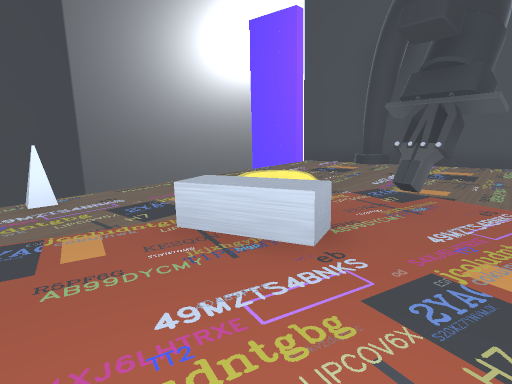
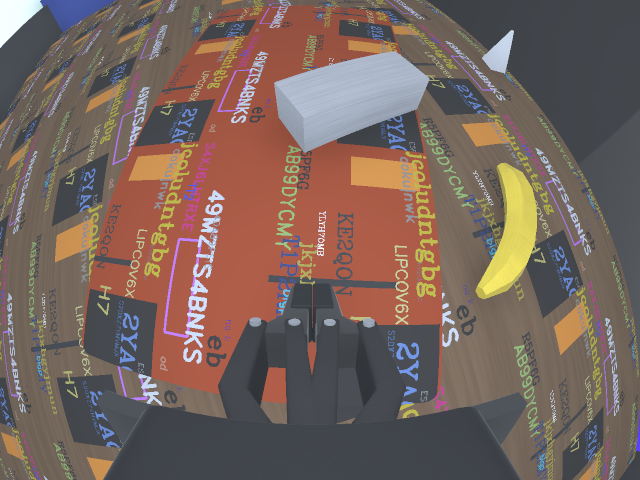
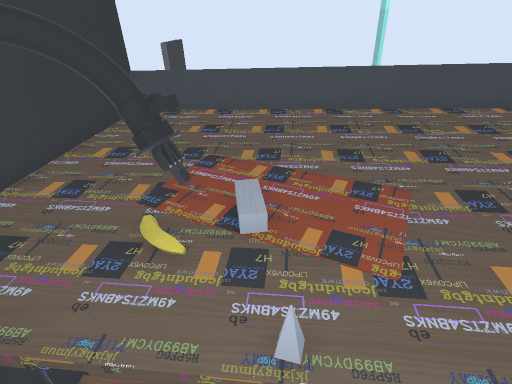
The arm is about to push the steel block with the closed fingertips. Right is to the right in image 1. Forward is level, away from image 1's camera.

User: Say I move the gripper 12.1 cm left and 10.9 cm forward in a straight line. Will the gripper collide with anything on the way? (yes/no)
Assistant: yes
